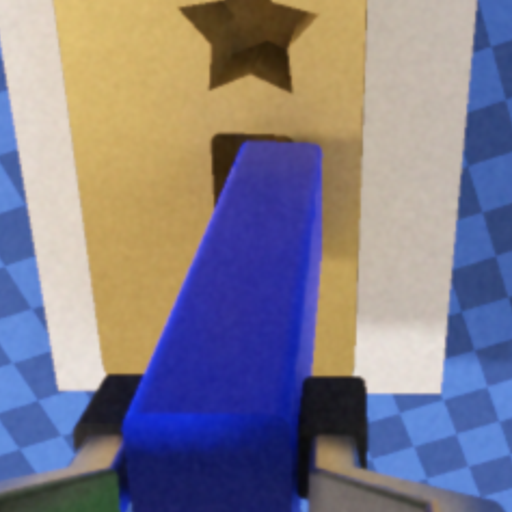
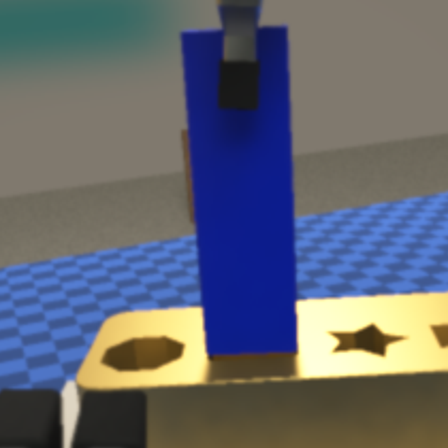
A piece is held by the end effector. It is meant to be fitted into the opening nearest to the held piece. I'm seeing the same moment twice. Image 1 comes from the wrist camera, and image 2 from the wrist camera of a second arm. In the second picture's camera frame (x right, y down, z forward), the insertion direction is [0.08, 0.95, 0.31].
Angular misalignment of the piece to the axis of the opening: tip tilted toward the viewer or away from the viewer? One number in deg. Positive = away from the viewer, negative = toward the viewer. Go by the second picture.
0
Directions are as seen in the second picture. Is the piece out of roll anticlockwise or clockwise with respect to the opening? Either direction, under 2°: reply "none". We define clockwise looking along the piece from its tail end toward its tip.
none
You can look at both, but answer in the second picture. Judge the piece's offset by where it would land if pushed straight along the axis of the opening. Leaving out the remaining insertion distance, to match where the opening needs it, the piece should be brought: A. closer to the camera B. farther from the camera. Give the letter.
B
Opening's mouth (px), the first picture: (254, 197)
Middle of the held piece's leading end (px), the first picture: (282, 205)
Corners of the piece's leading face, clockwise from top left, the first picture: (240, 140), (322, 143), (321, 265), (244, 264)
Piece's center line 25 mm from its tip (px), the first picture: (273, 245)
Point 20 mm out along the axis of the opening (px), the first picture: (244, 229)
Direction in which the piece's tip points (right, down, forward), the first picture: [-0.06, -0.42, 0.90]
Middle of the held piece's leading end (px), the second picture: (252, 342)
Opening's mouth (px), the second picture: (253, 346)
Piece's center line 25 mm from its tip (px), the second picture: (248, 278)
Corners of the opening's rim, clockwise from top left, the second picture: (209, 338), (298, 332), (300, 355), (205, 361)
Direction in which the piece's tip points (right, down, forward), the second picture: [0.05, 0.95, 0.32]
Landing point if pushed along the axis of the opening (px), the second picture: (253, 355)
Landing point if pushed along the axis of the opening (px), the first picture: (284, 197)
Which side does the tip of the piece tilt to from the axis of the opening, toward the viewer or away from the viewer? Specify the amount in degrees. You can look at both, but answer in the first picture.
1° away
